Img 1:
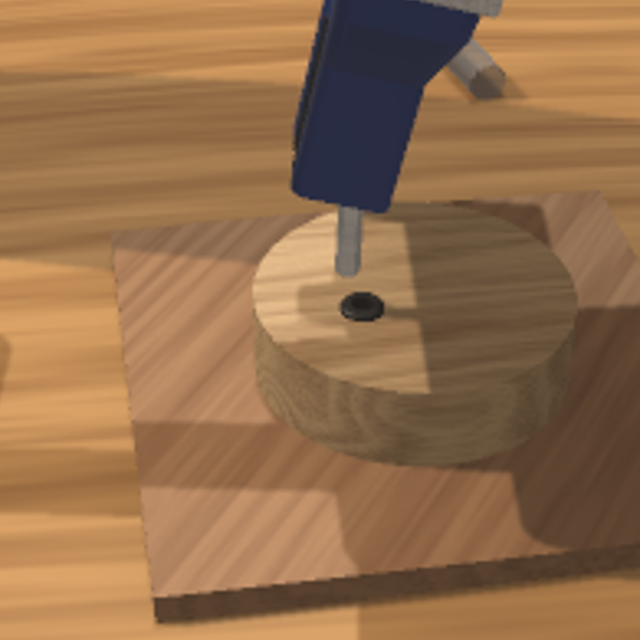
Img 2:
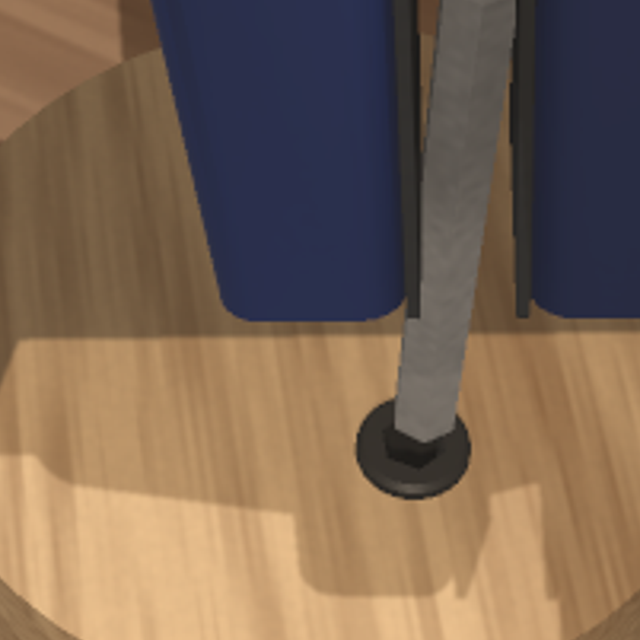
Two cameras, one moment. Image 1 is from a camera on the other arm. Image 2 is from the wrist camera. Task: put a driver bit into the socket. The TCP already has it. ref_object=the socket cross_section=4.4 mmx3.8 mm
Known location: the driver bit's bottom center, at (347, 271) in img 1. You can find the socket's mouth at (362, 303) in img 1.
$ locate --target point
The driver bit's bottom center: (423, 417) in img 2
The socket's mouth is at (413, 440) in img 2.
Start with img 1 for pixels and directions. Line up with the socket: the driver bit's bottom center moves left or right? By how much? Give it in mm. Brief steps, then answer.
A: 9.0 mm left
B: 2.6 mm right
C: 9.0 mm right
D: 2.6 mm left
Bottom at (347, 271), socket at (362, 303)
Gap along the axis ≈ 6.8 mm
Pushed straight in, it lands at (346, 304)
Its miss has a component of 15.4 px left
Scale that way ≈ 5.98 px/mm
Offset = 15.4 / 5.98 = 2.6 mm
Final answer: B
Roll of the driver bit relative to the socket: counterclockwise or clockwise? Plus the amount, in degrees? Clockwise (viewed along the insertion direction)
10 degrees clockwise
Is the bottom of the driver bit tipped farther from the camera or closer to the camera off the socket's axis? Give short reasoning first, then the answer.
Bottom at (347, 271)
10 mm back along its center line: (350, 221)
If it were straight, that would be at (347, 220)
The difference has a component of 0.9 px closer to the camera
At about 3.41 px/mm, that's 0.9 / 3.41 = 0.3 mm
Its top leans asin(0.3 / 10) = 2° that way, so its bottom points farther from the camera
Final answer: Farther
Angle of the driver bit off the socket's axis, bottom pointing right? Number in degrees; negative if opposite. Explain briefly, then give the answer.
Bottom at (347, 271)
10 mm back along its center line: (350, 221)
If it were straight, that would be at (347, 220)
The difference has a component of 2.5 px right
At about 6.22 px/mm, that's 2.5 / 6.22 = 0.4 mm
Its top leans asin(0.4 / 10) = 2° that way, so its bottom points left
Final answer: -2
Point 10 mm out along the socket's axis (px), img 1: (363, 254)
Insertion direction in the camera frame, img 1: [0.05, 0.70, 0.71]
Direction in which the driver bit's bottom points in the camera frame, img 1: [0.01, 0.68, 0.73]
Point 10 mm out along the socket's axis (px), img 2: (421, 353)
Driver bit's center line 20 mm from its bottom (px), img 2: (451, 203)
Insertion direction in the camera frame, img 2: [-0.07, 0.50, 0.86]
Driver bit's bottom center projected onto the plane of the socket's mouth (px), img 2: (418, 474)
